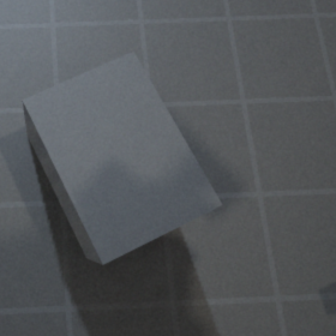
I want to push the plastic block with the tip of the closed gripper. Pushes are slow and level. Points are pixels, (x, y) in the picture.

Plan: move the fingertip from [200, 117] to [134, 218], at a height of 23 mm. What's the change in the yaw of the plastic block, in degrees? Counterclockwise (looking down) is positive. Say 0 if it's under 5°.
-40
